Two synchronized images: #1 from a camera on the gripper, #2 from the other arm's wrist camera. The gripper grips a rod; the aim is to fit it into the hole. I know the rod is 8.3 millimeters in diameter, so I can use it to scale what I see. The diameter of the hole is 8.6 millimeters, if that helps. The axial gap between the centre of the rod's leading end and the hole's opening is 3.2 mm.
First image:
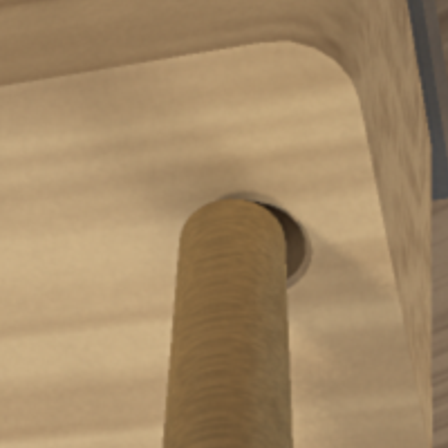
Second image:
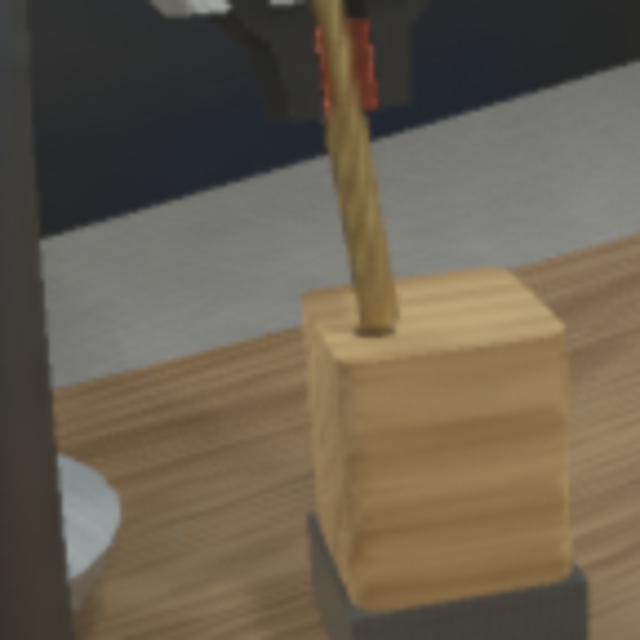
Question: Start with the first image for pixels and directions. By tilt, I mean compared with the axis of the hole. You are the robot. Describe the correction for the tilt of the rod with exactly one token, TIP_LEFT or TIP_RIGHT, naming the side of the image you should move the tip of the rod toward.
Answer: TIP_RIGHT

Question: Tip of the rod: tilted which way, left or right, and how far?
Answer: 5° to the left
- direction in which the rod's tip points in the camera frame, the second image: [0.18, 0.95, 0.25]
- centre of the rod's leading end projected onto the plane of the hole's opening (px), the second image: (381, 334)
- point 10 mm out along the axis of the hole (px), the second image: (371, 283)
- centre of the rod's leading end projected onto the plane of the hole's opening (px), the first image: (236, 221)
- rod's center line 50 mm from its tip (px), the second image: (337, 80)
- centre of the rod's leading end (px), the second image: (380, 318)

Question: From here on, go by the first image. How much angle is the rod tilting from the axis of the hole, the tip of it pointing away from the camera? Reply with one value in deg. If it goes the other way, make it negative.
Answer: 4

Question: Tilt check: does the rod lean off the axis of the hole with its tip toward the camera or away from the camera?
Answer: away
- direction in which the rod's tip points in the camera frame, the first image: [0.04, -0.57, 0.82]

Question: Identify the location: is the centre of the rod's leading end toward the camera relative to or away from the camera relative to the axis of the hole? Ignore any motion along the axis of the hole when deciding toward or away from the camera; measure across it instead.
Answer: toward
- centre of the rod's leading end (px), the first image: (232, 244)
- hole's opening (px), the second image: (374, 330)
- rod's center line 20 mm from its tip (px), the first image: (228, 405)
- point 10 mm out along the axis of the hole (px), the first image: (239, 326)
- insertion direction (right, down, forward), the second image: [0.07, 0.98, 0.20]
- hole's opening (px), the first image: (252, 249)

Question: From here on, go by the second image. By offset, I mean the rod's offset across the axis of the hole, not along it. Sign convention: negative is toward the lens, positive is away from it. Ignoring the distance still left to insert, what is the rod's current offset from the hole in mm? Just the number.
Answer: -3
